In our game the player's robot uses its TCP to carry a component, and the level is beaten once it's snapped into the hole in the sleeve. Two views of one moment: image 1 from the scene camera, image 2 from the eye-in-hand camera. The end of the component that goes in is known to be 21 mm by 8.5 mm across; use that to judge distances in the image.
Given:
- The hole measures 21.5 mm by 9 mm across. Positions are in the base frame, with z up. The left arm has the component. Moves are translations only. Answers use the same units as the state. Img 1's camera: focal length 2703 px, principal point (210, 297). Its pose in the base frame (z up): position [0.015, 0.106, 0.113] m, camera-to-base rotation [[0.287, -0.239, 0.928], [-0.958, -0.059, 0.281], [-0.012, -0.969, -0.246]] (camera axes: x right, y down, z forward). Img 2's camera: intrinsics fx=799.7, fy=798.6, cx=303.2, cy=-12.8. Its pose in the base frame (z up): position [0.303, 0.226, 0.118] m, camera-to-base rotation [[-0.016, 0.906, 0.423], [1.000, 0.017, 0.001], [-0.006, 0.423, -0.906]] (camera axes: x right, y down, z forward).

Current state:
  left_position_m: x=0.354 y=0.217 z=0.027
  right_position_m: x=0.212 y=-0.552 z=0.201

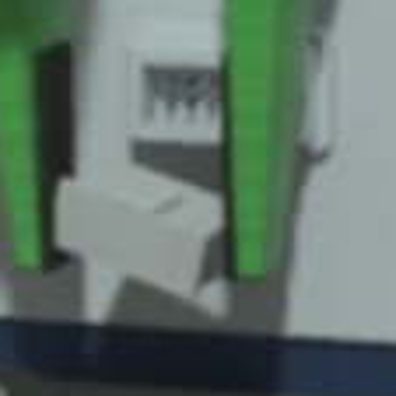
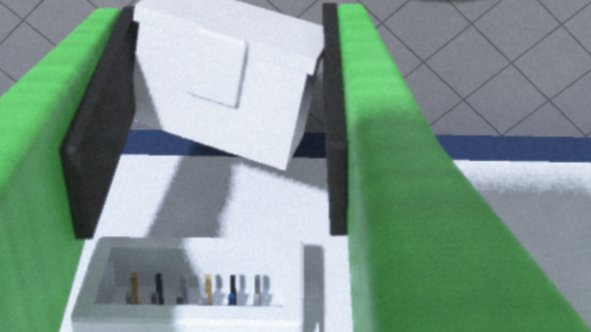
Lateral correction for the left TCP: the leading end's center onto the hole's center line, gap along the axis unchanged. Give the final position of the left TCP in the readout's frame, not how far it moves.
x=0.354 y=0.215 z=0.041

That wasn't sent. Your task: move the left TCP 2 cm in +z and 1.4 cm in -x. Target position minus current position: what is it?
x=-0.014 y=0.000 z=0.020
